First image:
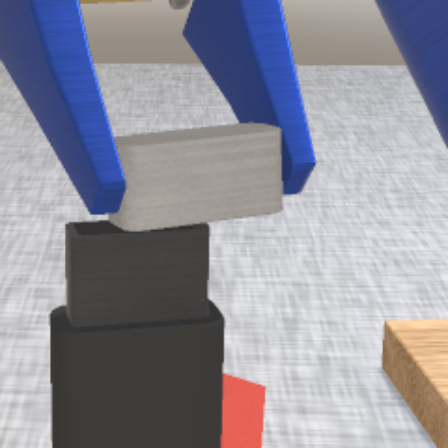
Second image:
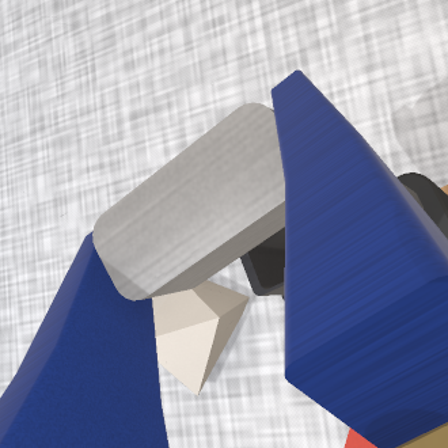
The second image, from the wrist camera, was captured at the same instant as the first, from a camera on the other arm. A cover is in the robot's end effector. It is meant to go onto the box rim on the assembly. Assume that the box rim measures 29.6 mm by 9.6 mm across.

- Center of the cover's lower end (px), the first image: [196, 215]
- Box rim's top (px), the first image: [137, 225]
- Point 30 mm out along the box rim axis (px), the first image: [137, 86]
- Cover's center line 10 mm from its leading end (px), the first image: [193, 167]
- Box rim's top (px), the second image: [319, 237]
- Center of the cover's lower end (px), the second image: [235, 208]
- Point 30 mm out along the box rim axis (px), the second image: [235, 219]
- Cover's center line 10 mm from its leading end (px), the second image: [210, 206]
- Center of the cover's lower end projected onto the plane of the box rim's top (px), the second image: [248, 211]
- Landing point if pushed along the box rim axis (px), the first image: [195, 237]
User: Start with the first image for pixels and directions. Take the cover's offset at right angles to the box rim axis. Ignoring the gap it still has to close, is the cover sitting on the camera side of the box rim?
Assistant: Yes
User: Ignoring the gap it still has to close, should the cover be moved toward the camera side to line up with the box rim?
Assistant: No
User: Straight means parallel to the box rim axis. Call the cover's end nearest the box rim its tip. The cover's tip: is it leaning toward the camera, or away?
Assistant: toward
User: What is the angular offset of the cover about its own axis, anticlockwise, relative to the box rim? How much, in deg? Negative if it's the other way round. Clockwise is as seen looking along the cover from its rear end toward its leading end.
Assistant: 7.5
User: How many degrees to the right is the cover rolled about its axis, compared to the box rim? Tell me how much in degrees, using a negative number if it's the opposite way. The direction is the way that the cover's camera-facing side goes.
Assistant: 7.5
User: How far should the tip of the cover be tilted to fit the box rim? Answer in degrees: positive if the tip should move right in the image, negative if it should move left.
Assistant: -3.6°
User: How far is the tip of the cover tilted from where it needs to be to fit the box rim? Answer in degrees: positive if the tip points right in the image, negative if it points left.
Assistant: +3.6°
